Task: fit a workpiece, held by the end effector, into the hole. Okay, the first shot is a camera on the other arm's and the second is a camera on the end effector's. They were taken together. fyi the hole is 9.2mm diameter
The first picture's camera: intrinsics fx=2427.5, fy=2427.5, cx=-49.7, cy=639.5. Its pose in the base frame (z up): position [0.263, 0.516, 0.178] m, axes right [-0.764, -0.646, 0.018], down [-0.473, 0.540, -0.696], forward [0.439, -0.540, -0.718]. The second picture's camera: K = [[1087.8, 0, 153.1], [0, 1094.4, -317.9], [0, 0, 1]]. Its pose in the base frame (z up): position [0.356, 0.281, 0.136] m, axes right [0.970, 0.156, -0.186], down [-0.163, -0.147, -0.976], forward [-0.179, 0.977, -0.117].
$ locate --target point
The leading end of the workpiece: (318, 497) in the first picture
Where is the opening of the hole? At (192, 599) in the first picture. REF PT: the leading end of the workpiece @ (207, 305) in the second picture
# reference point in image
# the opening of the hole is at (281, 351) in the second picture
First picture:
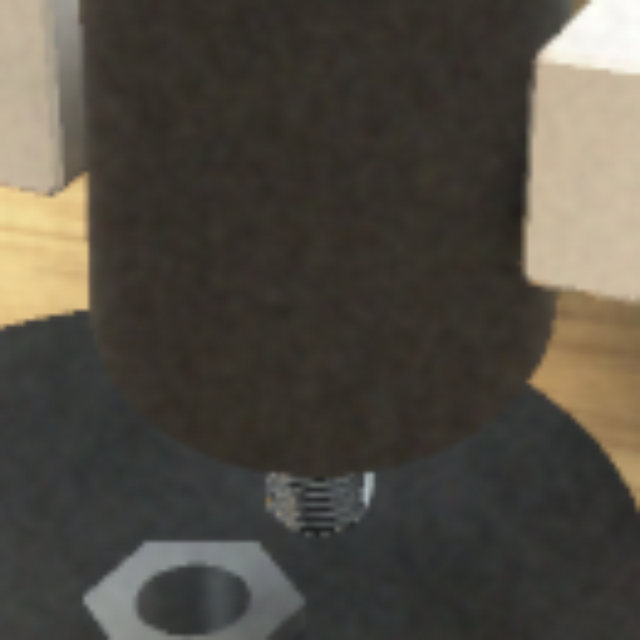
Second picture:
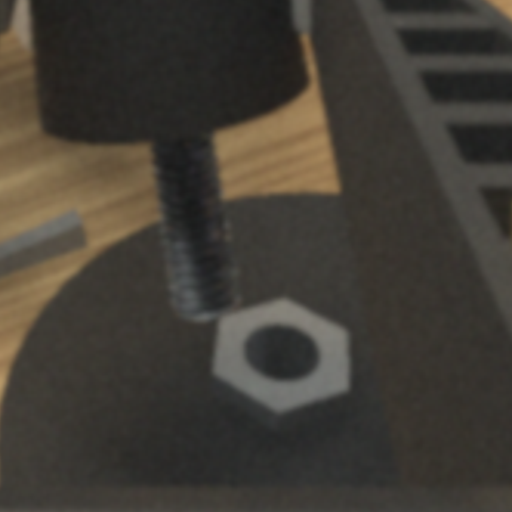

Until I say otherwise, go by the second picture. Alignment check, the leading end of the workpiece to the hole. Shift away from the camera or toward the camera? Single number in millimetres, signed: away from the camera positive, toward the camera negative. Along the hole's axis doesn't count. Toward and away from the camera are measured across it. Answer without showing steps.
5.3
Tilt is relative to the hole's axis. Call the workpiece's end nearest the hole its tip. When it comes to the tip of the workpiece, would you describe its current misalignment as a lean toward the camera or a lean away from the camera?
Toward
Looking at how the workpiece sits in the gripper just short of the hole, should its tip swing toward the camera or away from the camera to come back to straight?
Its tip should swing 13.6° away from the camera.
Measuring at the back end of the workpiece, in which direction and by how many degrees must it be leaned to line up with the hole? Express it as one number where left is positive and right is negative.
-10.2°
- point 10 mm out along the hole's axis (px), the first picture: (184, 498)
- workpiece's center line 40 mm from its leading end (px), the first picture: (322, 113)
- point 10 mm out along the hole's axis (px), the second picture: (283, 274)
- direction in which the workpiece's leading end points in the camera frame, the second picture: [0.15, 0.98, -0.10]
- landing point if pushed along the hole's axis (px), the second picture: (206, 381)
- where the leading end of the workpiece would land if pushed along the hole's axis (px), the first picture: (321, 594)
